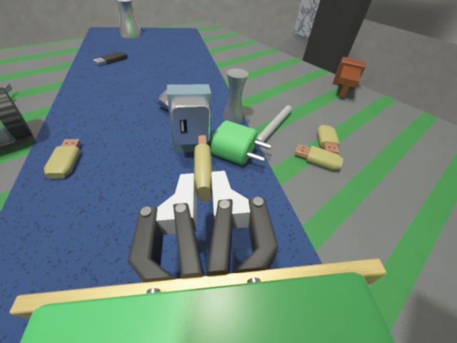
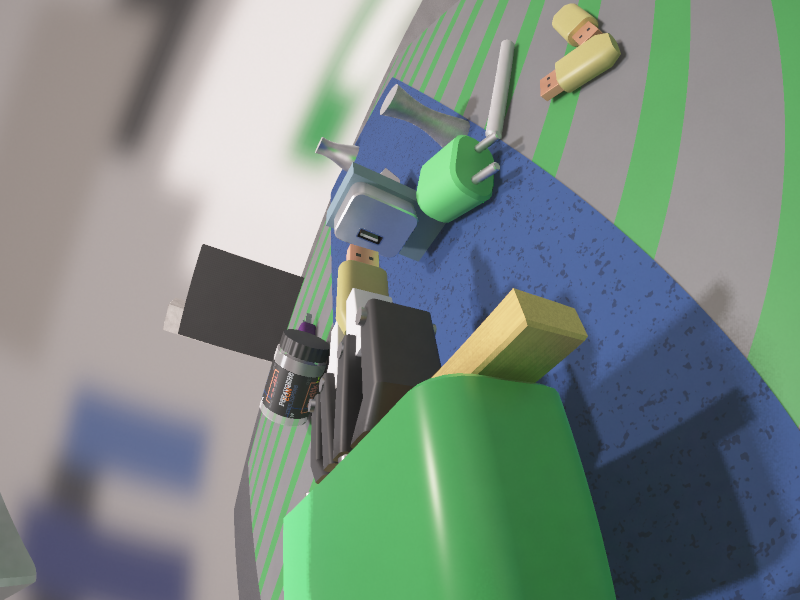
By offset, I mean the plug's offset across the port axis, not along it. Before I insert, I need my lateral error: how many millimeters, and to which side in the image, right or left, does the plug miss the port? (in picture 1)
12.0 mm, right
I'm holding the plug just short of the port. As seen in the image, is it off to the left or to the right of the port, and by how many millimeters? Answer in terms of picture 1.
To the right, 12.0 mm
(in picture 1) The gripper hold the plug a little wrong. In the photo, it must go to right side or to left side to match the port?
Left side
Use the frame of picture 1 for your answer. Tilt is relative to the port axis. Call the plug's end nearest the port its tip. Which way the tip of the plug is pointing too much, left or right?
It points too much to the right.
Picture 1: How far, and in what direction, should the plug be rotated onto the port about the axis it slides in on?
6 degrees clockwise
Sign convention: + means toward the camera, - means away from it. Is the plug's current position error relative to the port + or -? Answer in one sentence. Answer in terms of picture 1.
The error is +.
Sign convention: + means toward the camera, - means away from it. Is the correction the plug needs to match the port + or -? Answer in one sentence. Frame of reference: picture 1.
The correction is -.
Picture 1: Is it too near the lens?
Yes
